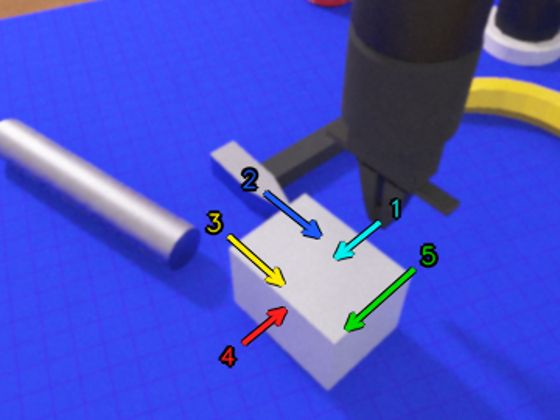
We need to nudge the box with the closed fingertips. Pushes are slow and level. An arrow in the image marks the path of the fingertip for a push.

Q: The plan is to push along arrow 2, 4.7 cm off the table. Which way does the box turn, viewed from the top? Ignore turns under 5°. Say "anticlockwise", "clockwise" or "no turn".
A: clockwise
